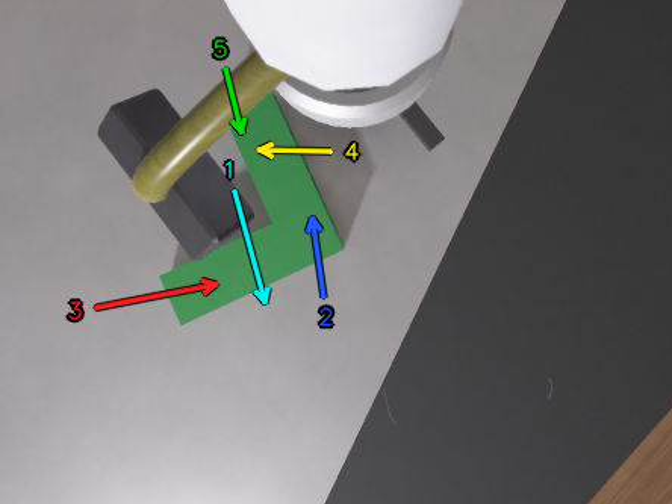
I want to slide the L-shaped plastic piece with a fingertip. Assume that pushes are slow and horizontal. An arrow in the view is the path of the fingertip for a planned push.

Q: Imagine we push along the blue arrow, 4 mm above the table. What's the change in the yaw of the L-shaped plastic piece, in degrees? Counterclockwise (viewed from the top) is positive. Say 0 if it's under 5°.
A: 27
